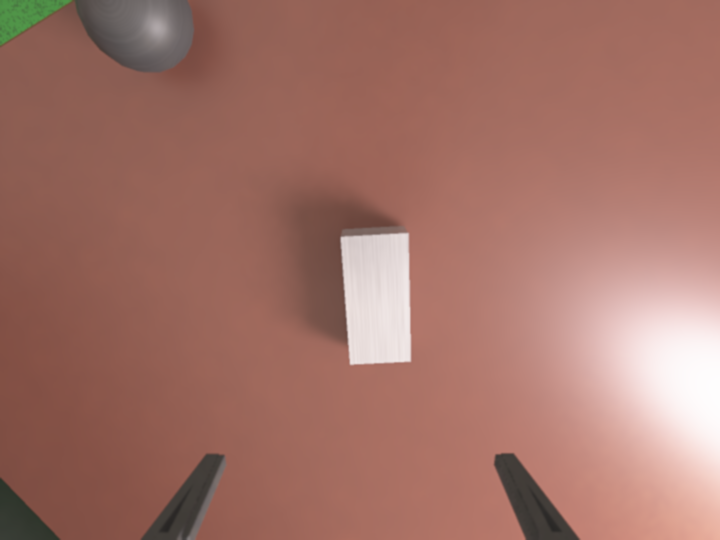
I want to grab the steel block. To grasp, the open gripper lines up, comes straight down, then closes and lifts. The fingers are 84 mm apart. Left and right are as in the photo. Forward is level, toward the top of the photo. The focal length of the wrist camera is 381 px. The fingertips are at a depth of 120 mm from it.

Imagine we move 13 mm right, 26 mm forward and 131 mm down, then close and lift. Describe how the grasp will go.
It's held firmly, and lifts cleanly.

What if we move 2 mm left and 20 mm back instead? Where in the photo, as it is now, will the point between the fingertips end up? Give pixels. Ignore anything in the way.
[353, 507]

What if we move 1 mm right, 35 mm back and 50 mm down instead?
[362, 435]

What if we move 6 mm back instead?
[360, 474]

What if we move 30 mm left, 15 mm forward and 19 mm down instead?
[273, 382]

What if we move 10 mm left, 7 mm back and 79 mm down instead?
[341, 351]

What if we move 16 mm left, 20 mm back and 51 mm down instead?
[324, 407]

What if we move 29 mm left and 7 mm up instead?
[261, 476]

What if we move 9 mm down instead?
[360, 437]
